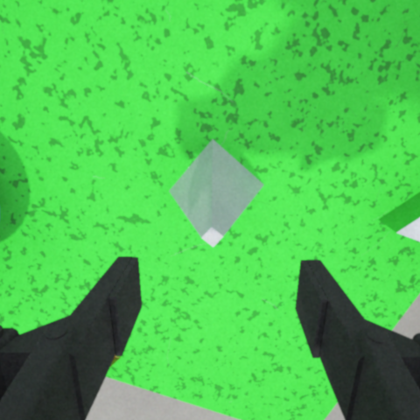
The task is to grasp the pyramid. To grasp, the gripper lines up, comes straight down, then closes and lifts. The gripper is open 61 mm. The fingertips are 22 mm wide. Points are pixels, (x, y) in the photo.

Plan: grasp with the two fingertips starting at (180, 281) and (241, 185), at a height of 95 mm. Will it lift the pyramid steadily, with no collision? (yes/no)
yes
